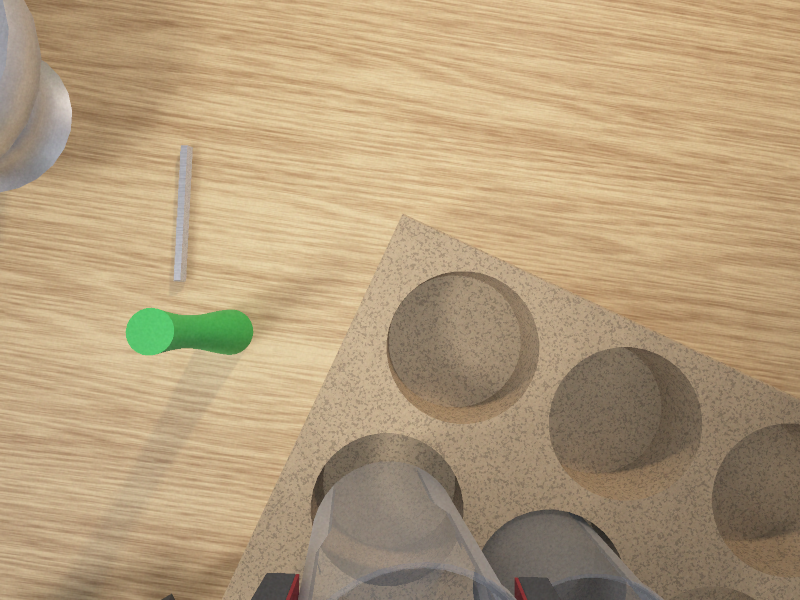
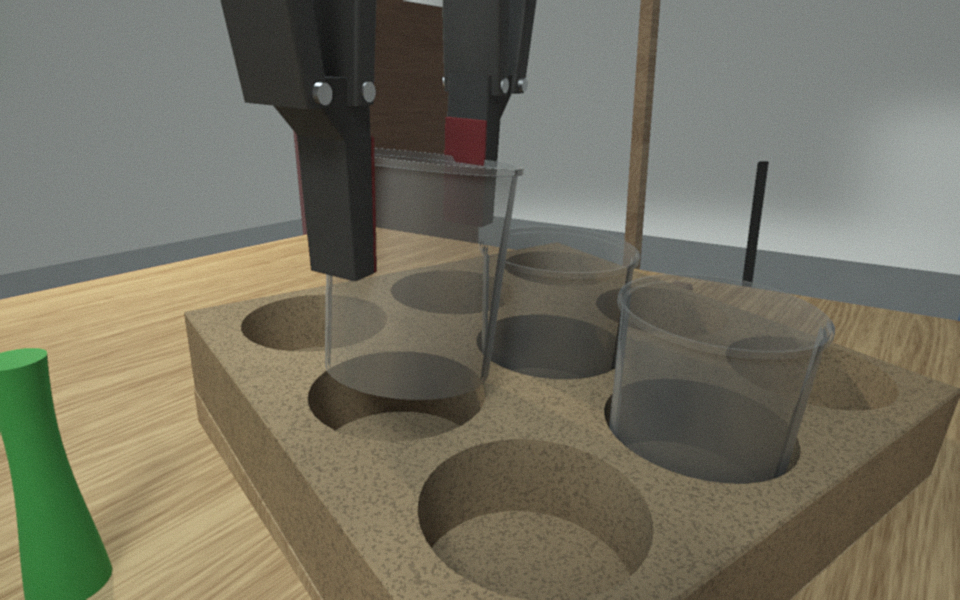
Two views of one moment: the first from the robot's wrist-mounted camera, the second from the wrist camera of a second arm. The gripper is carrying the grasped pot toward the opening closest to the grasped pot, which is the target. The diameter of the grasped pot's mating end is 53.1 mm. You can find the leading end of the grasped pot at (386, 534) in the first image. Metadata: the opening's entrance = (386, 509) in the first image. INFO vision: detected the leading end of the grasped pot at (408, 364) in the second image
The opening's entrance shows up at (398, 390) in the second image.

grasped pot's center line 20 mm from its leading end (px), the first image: (391, 568)
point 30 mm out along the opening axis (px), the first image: (383, 554)
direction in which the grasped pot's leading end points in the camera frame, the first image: [-0.12, 0.00, 0.99]
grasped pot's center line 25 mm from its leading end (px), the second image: (414, 291)
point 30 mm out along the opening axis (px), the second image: (397, 308)
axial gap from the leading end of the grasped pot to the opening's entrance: 10.7 mm
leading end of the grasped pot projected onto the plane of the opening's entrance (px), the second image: (408, 393)
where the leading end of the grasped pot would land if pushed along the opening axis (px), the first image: (387, 519)
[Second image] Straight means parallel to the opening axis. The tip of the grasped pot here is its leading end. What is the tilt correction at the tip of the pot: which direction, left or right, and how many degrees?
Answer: Right, 4°
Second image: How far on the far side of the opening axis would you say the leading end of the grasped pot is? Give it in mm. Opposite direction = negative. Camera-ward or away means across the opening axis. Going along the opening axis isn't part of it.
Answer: -2.2
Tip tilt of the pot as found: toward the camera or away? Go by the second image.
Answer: As found, the tip is tilted 6° toward the camera.
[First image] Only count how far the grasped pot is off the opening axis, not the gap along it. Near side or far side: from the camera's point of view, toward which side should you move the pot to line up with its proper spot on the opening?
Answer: Near side
